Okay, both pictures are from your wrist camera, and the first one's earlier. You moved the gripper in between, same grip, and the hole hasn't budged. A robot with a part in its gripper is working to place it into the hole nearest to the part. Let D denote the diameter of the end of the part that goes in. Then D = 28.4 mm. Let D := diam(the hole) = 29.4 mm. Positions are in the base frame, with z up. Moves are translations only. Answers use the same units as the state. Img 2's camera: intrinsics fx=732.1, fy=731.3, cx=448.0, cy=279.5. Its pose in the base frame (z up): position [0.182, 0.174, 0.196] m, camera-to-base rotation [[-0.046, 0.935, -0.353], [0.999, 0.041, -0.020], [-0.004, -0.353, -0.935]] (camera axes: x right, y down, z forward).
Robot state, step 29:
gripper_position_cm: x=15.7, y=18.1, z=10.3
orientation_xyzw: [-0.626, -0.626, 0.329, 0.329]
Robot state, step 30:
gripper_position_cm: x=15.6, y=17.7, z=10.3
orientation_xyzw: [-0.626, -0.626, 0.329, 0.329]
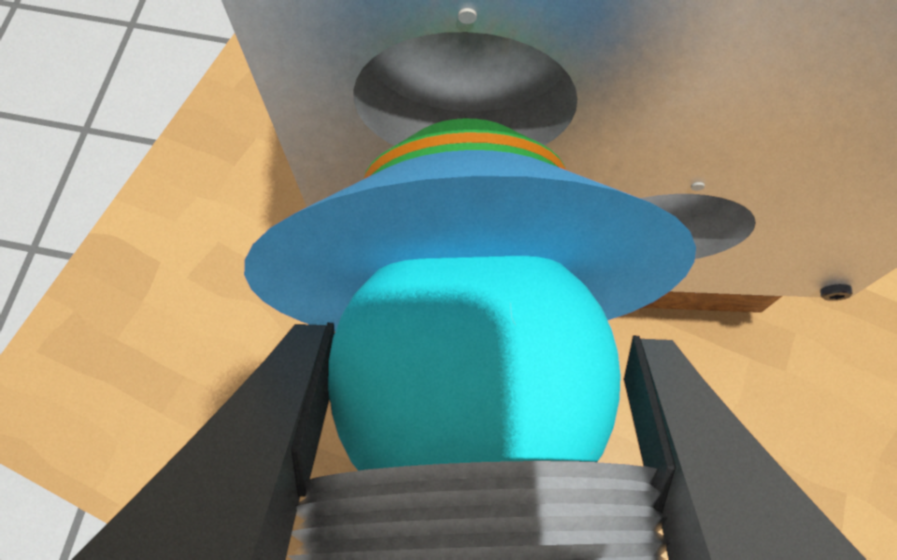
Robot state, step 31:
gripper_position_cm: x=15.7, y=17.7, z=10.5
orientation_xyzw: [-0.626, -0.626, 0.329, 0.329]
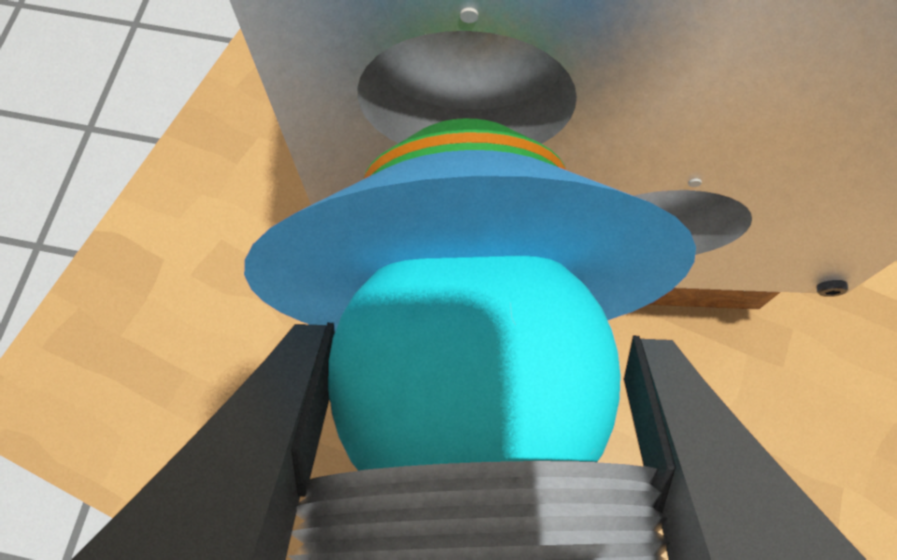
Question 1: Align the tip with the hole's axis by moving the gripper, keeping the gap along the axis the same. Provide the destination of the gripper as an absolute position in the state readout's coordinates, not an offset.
x=15.7, y=17.7, z=11.2

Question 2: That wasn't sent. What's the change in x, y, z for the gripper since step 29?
x=0.0, y=-0.4, z=0.2
